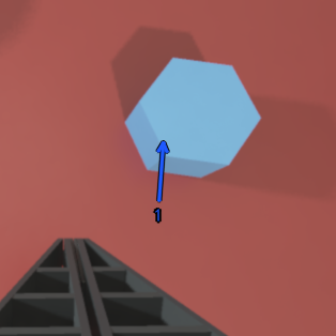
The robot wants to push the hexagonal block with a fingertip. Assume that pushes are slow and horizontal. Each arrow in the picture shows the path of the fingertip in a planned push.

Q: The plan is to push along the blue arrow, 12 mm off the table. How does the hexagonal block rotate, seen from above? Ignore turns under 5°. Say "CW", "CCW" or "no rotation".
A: CW
